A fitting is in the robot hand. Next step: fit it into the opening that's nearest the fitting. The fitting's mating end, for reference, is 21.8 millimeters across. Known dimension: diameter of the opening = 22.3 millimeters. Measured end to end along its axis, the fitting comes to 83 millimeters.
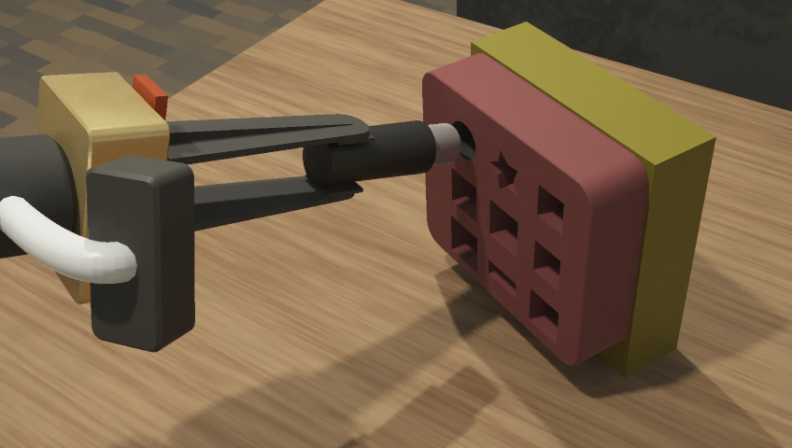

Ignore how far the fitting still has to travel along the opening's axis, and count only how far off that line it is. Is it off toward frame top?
Yes

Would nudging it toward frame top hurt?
Yes

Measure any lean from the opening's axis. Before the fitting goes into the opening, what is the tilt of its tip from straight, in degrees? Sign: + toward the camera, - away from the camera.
-14°

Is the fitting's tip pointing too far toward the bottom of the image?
Yes
